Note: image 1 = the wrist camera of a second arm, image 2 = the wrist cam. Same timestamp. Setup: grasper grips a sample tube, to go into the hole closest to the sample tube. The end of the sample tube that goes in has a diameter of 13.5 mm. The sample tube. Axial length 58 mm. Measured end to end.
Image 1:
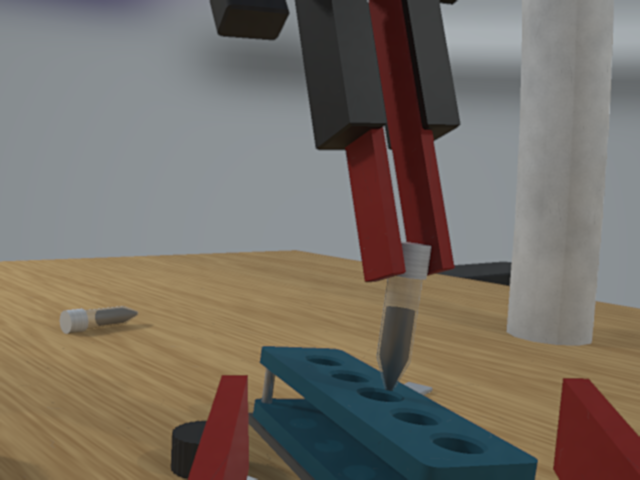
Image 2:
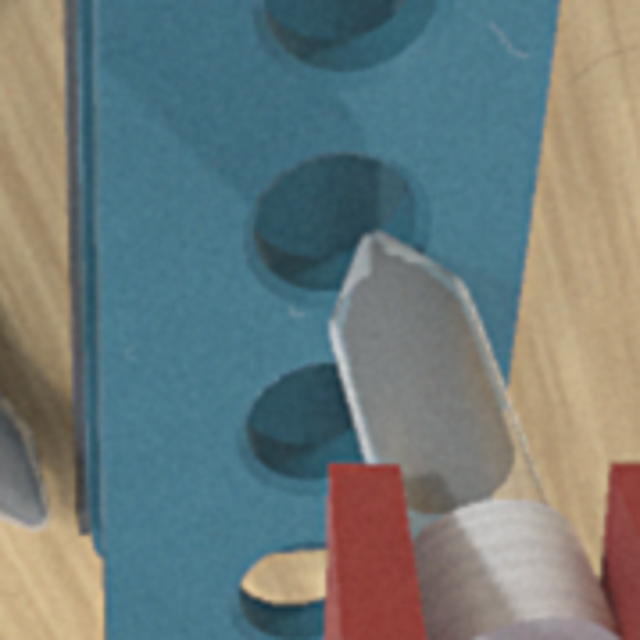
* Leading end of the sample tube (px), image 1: (389, 389)
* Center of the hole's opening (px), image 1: (380, 394)
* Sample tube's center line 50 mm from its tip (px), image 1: (407, 263)
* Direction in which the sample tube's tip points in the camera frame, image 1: [-0.13, 0.99, 0.07]
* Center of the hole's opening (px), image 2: (338, 232)
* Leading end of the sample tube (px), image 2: (376, 245)
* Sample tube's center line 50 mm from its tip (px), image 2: (500, 617)
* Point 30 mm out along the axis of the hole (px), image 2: (401, 432)
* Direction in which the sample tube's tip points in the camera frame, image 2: [-0.16, -0.53, 0.84]
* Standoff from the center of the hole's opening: 2.1 mm
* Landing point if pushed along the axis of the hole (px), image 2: (372, 233)
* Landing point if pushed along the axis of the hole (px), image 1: (388, 394)
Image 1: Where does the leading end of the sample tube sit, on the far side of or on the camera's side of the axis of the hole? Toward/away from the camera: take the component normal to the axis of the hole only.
Far side
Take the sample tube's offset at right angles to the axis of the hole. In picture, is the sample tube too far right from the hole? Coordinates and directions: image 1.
Yes
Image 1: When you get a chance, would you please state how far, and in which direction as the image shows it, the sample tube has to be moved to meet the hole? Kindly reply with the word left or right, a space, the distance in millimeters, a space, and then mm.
left 3.1 mm
